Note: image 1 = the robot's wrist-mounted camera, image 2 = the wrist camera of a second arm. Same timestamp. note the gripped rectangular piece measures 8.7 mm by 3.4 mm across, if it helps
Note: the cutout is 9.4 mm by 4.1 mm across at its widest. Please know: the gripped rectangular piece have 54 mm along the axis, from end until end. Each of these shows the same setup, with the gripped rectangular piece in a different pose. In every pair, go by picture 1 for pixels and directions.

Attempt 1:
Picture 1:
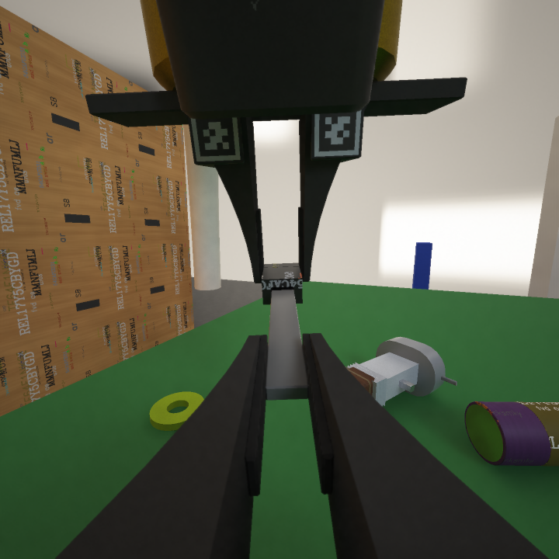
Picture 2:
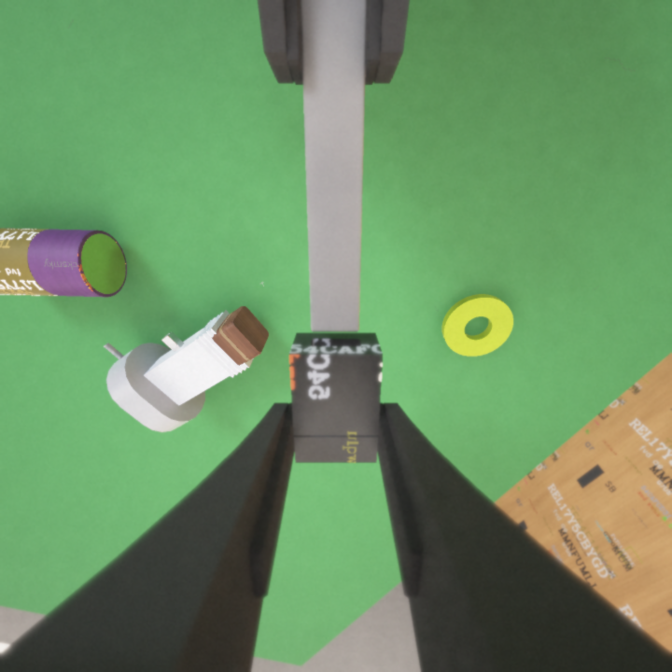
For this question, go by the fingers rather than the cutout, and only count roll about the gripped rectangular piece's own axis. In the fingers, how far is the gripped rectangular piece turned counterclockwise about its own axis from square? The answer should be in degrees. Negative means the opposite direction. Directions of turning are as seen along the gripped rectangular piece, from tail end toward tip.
0

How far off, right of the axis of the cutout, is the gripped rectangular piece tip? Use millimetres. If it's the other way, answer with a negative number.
0

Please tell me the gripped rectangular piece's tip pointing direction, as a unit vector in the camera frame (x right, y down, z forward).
[0.00, -0.32, 0.95]

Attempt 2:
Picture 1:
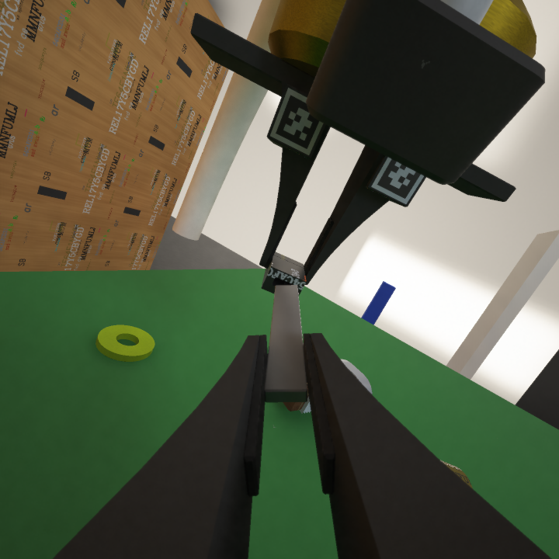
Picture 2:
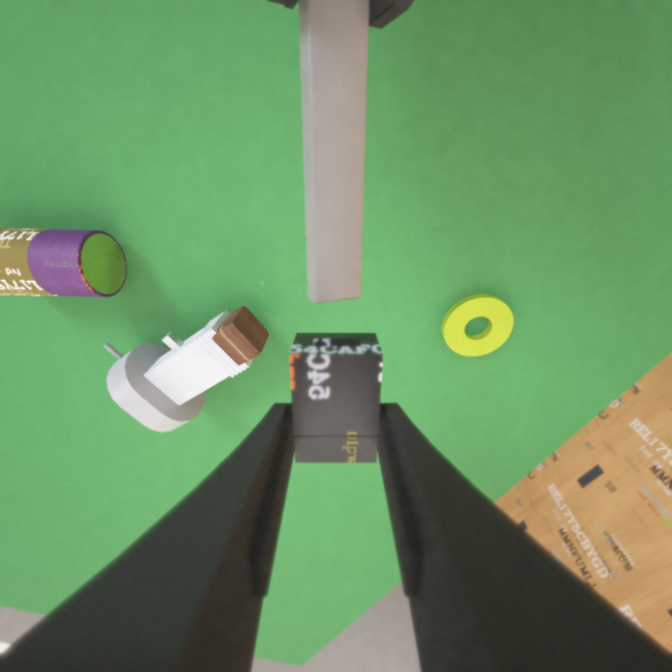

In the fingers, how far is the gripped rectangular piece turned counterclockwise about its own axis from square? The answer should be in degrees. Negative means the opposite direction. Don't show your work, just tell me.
0

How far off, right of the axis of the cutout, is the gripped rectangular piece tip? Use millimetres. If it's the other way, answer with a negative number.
1

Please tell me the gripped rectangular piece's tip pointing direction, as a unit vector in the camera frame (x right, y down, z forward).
[0.03, -0.37, 0.93]

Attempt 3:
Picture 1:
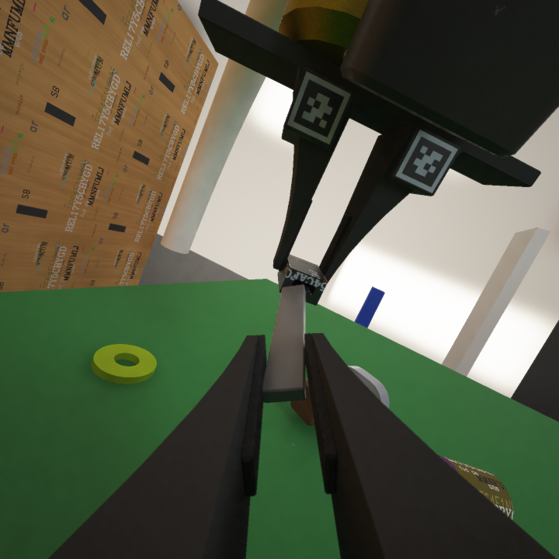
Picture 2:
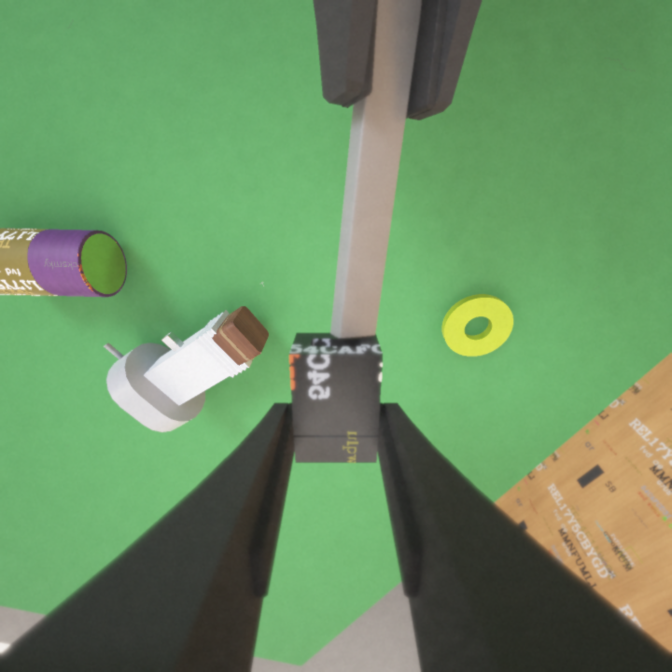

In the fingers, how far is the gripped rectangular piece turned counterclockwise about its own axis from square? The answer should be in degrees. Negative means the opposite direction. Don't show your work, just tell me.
8

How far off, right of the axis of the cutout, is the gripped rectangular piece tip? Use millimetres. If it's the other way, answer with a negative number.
-4

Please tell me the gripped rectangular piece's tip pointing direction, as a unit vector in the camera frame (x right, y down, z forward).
[0.09, -0.37, 0.93]
